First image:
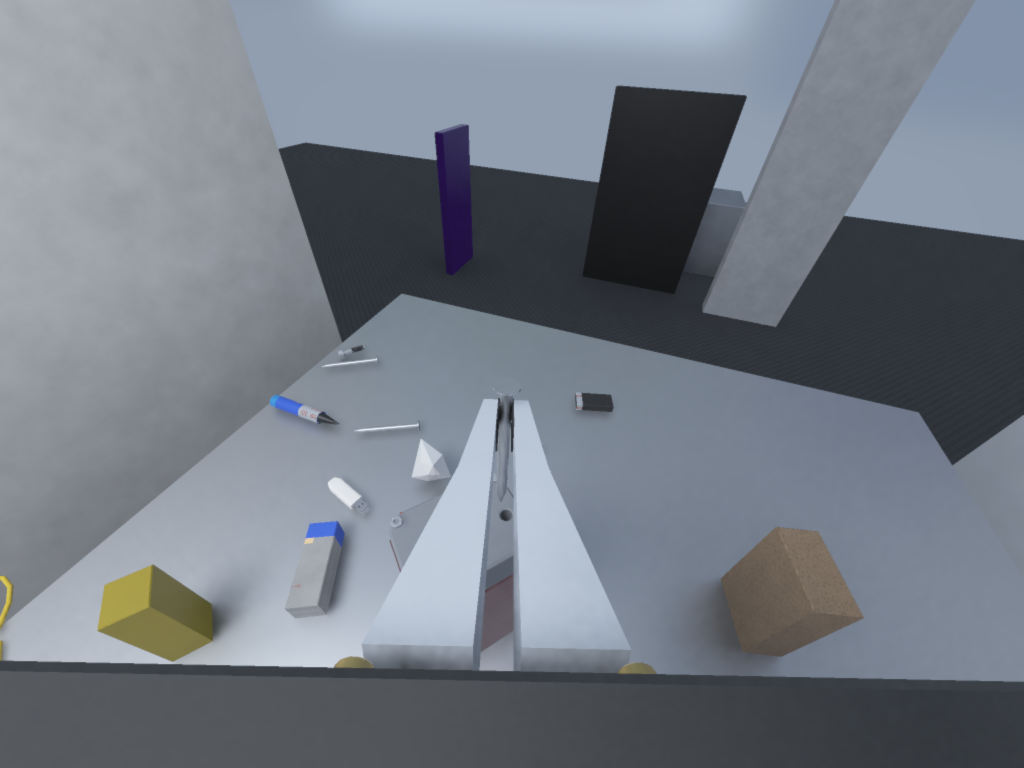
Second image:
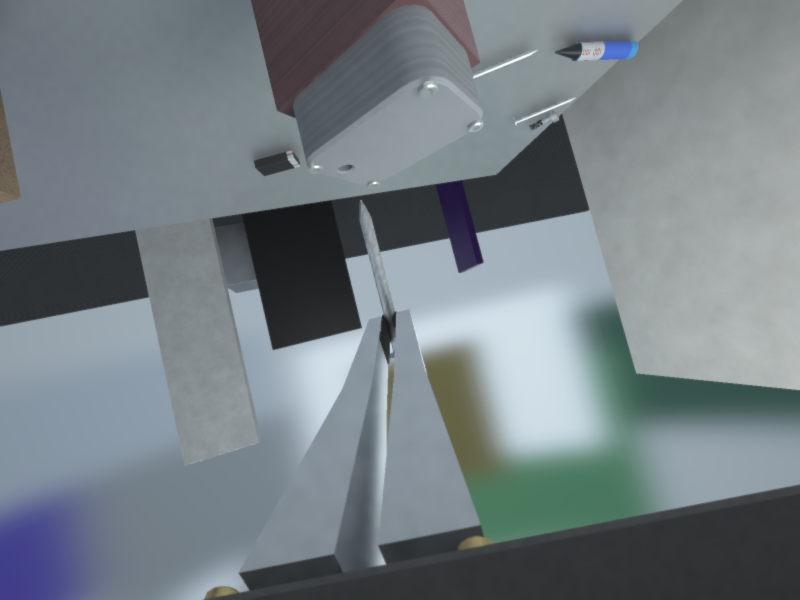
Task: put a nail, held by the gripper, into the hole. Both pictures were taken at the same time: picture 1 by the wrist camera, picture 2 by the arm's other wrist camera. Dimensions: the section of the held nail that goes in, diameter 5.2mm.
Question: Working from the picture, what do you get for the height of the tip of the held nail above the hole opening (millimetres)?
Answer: 15.6 mm

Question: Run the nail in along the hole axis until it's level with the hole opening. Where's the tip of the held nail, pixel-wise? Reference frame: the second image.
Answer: [352, 165]

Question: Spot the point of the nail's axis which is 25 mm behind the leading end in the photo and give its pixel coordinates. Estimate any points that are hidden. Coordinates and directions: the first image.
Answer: [502, 466]

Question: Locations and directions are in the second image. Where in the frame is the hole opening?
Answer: [345, 169]

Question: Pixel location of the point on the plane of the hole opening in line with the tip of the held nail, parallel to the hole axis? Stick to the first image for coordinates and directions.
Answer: [500, 516]

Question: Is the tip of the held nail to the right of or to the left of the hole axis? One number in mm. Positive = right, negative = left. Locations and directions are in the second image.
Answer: 3.0

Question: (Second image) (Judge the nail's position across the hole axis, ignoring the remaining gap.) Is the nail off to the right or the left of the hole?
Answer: It's off to the right.

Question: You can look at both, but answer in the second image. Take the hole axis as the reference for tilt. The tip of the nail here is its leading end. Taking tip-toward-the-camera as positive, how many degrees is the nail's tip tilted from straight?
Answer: 9 degrees

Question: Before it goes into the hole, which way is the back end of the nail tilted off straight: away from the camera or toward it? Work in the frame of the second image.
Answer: The back end is tilted 9° away from the camera.

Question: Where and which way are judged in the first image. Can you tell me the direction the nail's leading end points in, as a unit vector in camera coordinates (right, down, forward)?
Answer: [-0.06, 0.83, 0.55]

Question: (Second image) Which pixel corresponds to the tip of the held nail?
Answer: [360, 200]

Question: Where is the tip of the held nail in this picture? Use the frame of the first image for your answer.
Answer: [500, 501]

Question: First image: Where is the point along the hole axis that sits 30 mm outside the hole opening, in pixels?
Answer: [508, 483]

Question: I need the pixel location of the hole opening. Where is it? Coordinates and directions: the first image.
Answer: [506, 514]

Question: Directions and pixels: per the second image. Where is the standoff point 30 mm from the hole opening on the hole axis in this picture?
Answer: [362, 235]
